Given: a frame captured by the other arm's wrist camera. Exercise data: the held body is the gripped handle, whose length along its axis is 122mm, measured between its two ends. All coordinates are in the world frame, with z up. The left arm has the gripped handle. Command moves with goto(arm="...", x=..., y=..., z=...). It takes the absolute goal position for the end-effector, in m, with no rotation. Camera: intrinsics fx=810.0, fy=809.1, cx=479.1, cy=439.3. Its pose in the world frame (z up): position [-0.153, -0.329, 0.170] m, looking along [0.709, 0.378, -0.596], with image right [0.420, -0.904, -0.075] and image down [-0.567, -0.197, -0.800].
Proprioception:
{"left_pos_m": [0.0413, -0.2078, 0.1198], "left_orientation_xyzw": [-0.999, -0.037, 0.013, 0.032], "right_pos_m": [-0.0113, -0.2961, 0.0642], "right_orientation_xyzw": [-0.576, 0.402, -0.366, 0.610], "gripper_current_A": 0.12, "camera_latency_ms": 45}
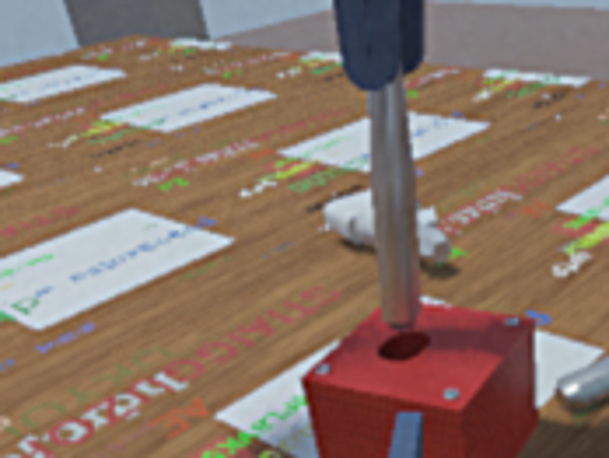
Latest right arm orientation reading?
[-0.576, 0.402, -0.366, 0.610]
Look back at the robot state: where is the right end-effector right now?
[-0.0113, -0.2961, 0.0642]
